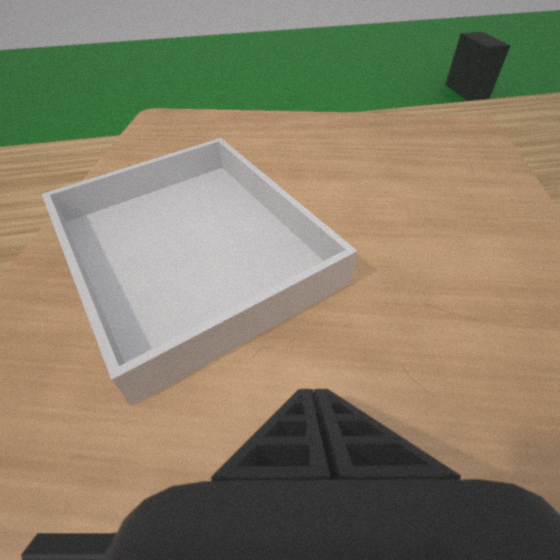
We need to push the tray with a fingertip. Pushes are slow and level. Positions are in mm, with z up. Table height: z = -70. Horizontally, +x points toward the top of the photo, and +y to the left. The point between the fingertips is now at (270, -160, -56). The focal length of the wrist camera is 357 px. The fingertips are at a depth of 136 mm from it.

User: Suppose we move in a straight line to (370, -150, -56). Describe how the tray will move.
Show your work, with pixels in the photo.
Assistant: The push goes from (313, 405) to (284, 233).
In the photo, it goes mostly up.
The center of mass is at (190, 242). Projected to the push's height, it's at (187, 233).
The push's line passes right of the center of mass.
Pushing up, right of the center of mass, turns it counterclockwise.
Answer: It slides, and turns counterclockwise by about 25° (seen from above).

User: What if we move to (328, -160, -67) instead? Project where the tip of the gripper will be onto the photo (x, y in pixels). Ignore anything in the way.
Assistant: (304, 302)
